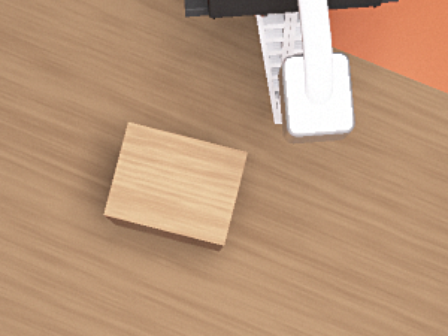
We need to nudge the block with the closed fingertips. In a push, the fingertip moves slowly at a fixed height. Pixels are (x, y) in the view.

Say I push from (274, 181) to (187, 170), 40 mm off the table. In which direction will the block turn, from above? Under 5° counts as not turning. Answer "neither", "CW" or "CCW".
CCW
